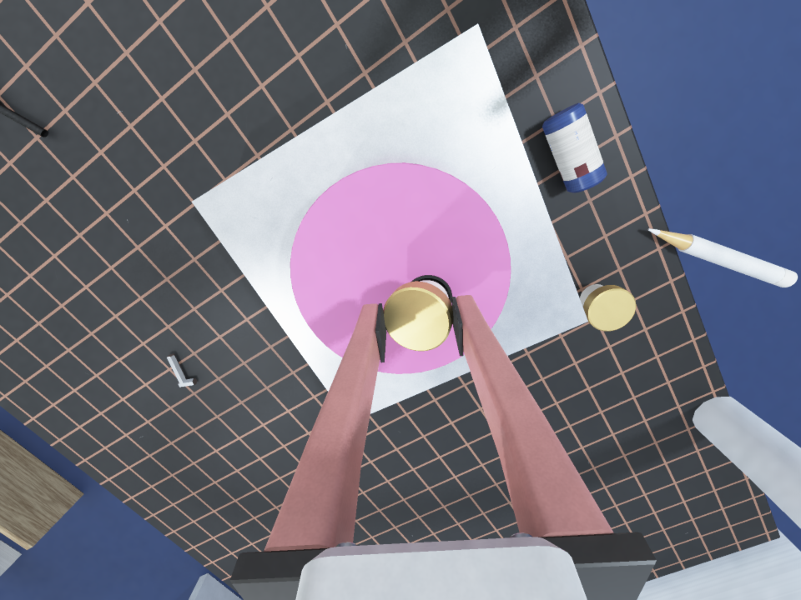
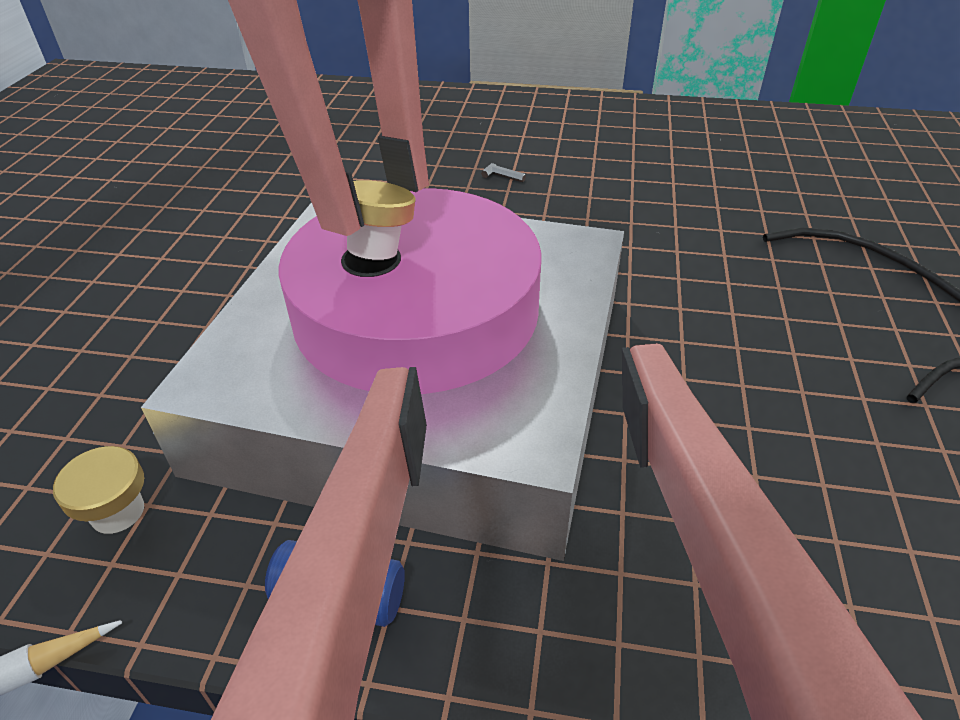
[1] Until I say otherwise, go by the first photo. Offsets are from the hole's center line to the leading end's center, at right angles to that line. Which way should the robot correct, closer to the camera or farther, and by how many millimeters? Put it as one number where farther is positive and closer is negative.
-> +1.5 mm
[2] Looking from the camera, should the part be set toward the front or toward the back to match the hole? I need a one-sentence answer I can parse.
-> It should be set toward the back.
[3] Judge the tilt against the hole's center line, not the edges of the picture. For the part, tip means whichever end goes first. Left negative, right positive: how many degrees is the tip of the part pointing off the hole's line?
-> 16.3°
